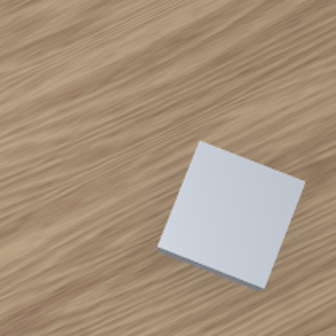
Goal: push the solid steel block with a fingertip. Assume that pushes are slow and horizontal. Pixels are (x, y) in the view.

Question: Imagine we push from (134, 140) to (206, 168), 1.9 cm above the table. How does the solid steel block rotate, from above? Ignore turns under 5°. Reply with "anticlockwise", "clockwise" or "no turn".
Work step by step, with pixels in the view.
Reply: In the view, it goes mostly right.
The center of mass is at (230, 218).
The push's line passes above the center of mass.
Pushing right, above the center of mass, turns it clockwise.
Answer: clockwise
